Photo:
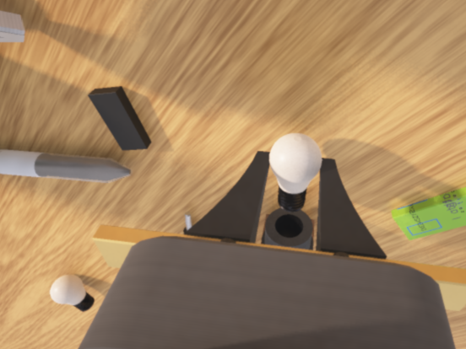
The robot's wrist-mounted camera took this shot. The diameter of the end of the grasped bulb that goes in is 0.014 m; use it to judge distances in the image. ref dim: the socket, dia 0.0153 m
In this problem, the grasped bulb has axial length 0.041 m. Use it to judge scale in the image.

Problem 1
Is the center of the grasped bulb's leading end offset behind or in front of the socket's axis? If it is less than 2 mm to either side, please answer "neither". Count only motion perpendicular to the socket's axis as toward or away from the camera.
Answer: neither

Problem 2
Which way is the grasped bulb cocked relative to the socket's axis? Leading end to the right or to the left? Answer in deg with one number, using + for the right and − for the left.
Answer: 0.0

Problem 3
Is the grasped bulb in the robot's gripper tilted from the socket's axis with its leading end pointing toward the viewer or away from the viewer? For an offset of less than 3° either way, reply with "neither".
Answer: neither

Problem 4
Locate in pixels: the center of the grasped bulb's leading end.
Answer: [291, 202]

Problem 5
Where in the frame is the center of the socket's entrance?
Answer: [289, 225]

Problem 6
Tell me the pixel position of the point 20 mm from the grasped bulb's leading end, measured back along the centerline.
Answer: [294, 173]

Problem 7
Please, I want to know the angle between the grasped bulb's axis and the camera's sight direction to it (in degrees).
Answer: 41.2

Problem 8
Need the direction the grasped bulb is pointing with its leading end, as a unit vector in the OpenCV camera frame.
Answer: [-0.06, 0.76, 0.65]

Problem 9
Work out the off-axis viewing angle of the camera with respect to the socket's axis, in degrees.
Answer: 36.3

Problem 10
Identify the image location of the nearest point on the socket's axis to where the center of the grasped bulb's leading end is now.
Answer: [291, 203]

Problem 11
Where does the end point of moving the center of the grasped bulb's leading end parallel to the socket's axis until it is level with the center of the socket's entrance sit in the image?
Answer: [288, 224]
